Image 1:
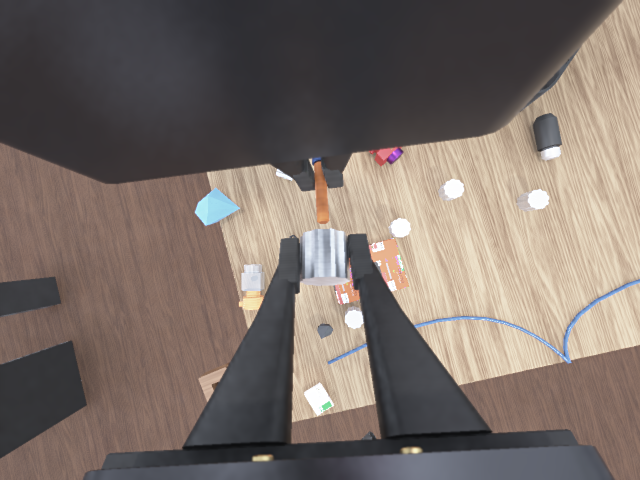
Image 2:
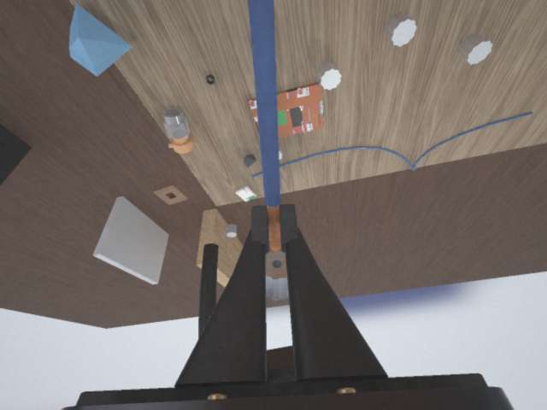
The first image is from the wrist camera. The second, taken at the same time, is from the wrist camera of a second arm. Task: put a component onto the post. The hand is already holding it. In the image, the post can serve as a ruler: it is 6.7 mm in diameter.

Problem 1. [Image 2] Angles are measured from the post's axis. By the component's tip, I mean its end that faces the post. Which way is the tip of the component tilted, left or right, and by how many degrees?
Right, 2 degrees

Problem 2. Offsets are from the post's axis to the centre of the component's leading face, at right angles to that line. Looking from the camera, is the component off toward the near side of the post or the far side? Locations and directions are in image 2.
Near side

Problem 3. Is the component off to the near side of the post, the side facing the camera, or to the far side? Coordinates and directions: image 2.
near

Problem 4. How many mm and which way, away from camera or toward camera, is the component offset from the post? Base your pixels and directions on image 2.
4.7 mm toward the camera.
